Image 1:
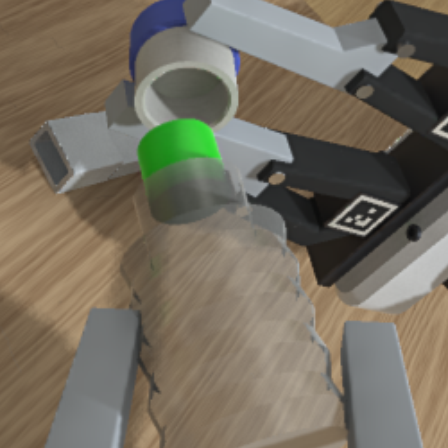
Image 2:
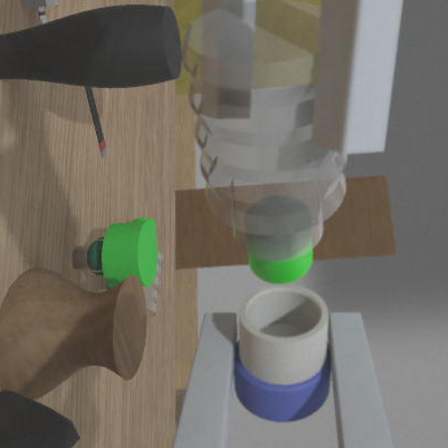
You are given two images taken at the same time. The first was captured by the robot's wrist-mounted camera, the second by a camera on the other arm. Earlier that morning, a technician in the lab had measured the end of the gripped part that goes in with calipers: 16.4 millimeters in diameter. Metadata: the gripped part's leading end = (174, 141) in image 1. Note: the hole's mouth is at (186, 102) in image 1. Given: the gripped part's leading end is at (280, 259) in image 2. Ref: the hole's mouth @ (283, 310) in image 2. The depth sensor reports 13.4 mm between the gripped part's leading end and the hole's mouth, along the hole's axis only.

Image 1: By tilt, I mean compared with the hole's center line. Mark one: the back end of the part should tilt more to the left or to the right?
left

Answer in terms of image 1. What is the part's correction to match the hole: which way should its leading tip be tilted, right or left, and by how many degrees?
Right, 11 degrees

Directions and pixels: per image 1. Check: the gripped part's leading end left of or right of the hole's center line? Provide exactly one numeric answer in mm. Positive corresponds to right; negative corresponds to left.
-3.0

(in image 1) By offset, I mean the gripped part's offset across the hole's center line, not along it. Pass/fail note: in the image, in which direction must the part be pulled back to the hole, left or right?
Right

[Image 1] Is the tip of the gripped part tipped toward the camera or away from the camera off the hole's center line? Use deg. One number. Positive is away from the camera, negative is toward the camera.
-12

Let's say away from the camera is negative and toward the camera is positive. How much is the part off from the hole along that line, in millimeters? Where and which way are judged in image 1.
+0.8 mm

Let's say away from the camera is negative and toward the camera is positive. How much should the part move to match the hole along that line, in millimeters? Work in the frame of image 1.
-0.8 mm

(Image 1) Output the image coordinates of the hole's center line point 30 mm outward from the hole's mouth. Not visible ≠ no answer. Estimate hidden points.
(192, 203)

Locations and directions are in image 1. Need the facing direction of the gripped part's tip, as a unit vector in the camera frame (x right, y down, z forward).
[-0.28, -0.73, 0.63]

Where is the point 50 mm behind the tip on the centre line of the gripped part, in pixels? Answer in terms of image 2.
(269, 92)

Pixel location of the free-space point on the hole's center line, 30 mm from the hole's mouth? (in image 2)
(285, 207)

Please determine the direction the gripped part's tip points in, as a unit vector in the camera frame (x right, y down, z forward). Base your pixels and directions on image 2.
[0.04, 0.83, 0.56]

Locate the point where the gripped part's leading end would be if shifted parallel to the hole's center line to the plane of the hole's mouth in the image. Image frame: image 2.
(279, 303)

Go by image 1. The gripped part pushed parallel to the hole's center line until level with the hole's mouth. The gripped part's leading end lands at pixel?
(173, 99)
